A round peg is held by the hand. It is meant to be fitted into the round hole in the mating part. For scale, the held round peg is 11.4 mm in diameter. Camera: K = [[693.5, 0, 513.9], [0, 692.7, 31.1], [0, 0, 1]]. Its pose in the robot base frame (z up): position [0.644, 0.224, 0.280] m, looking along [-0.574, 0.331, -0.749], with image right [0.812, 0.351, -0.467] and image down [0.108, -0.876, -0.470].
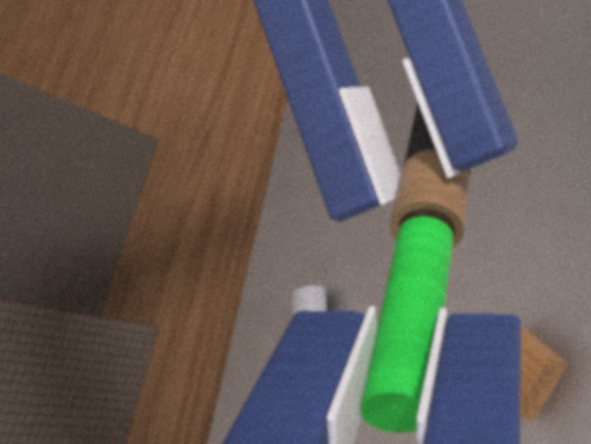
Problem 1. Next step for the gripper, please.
It's lined up and straight, so push it straight in.
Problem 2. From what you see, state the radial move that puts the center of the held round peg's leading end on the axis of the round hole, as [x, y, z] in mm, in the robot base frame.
[0.0, 0.0, 0.0]
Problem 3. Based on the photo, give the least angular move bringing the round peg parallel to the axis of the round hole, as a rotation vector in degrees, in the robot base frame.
[0, 0, 0]
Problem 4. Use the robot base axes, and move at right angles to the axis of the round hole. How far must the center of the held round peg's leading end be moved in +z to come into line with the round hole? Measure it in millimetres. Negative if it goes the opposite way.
0
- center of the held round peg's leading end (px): [425, 236]
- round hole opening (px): [426, 229]
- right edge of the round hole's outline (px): [455, 233]
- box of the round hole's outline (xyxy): [398, 208, 455, 248]
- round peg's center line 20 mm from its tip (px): [410, 322]
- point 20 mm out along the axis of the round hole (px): [413, 312]
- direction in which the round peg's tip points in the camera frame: [0.02, -0.52, 0.85]
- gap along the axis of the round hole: 2 mm
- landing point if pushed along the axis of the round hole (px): [426, 229]
